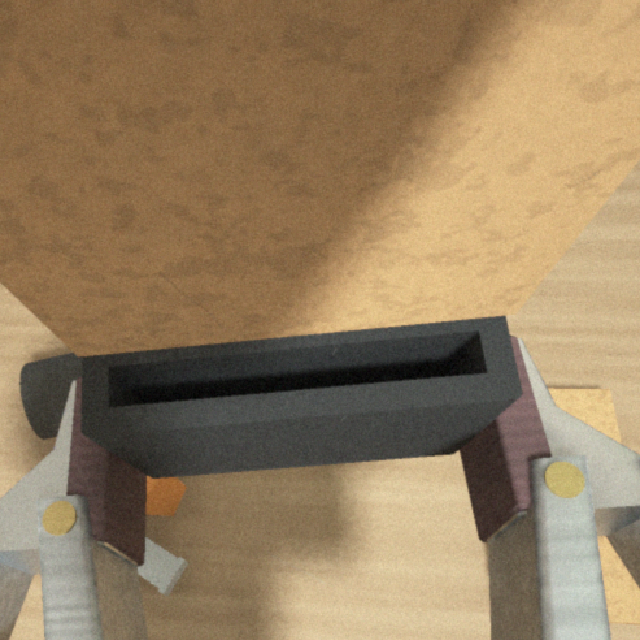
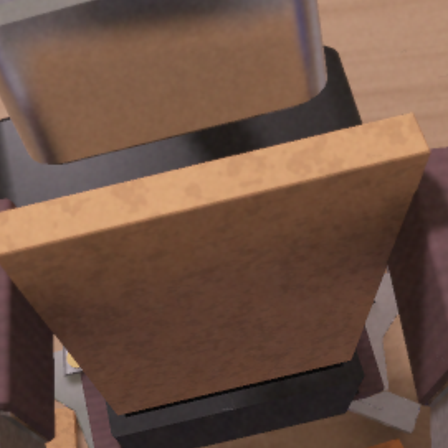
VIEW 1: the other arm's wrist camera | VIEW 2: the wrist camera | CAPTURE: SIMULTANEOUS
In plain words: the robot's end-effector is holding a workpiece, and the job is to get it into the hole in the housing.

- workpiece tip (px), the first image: (288, 314)
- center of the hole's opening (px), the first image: (290, 369)
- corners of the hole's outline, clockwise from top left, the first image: (108, 366), (479, 330), (487, 373), (108, 407)
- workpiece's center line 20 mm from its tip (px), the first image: (280, 205)
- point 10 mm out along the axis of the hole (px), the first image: (288, 339)
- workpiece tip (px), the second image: (230, 375)
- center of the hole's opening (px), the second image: (231, 379)
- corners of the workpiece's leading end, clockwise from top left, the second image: (113, 390), (342, 335), (350, 360), (117, 415)
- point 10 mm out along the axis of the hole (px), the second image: (229, 366)
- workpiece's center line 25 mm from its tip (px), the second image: (225, 336)
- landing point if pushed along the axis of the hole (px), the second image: (232, 389)
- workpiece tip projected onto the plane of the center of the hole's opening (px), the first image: (291, 352)

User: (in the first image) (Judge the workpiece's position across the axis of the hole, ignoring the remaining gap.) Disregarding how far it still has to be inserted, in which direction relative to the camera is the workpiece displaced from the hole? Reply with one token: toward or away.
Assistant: away

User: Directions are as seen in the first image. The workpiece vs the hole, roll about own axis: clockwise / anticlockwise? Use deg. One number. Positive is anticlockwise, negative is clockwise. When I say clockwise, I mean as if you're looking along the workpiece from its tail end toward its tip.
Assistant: 0

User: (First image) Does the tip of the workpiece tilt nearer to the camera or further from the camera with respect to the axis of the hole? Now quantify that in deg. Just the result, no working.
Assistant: 0°

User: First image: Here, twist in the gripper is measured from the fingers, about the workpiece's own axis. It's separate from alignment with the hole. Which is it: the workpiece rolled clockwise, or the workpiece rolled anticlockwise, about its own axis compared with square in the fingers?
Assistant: anticlockwise

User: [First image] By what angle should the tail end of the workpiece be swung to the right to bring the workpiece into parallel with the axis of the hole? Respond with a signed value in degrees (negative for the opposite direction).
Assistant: 0
